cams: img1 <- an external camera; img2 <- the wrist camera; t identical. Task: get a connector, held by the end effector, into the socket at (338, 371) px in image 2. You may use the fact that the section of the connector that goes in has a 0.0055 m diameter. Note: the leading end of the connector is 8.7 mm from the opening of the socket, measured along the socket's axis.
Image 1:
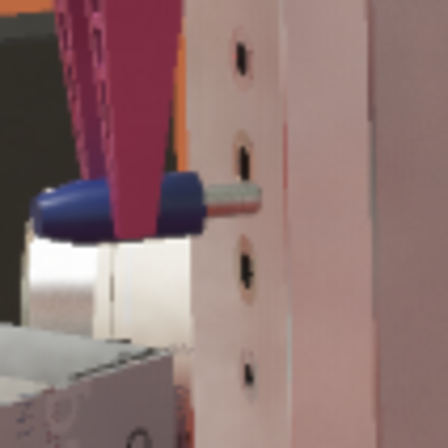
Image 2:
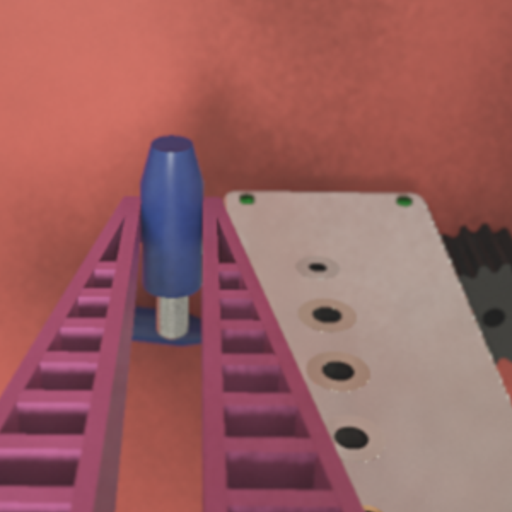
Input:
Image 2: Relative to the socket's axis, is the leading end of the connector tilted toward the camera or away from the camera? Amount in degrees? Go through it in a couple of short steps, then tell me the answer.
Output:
Leading end at (172,332)
30 mm back along its center line: (171,186)
If it were straight, that would be at (171,186)
The difference has a component of 0.0 px toward the camera
At about 2.77 px/mm, that's 0.0 / 2.77 = 0.0 mm
Its tail end leans asin(0.0 / 30) = 0° that way
Final answer: 0 degrees
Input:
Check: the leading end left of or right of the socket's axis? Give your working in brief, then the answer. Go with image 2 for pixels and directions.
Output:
Leading end at (172,332), socket at (338,371)
Gap along the axis ≈ 8.7 mm
Pushed straight in, it lands at (172,370)
Its miss has a component of 165.7 px left
Scale that way ≈ 5.34 px/mm
Offset = 165.7 / 5.34 = 31.0 mm
Final answer: Left
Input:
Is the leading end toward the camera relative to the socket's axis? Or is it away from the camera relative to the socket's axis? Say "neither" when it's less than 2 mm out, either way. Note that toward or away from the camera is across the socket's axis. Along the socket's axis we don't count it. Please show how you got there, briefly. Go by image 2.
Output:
Image 2: leading end at (172,332), socket at (338,371)
Image 1: leading end at (258,197), socket at (244,164)
Let g be the gap along the axis, d the offset away from image 2's camera, and s the offset to the right in image 2
s ≈ -31.0 mm
In image 2 it looks 3.2 mm out along the axis: 0.79 g + 0.6 d + 0.06 s = 3.2
In image 1 it looks 5.5 mm across the axis (down is positive): 0.96 d - 0.27 s = 5.5
Solving: g = 8.7 mm, d = -3.0 mm
Final answer: Toward
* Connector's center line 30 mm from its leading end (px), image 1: (83,213)
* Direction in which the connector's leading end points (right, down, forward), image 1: [0.94, -0.03, 0.35]
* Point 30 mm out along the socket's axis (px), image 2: (352,232)
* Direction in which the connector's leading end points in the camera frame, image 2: [-0.01, 0.87, 0.49]
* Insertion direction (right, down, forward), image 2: [-0.01, 0.87, 0.49]
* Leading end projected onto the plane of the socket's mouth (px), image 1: (309,193)
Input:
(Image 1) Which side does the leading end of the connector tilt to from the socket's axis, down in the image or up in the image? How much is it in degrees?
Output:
0 degrees
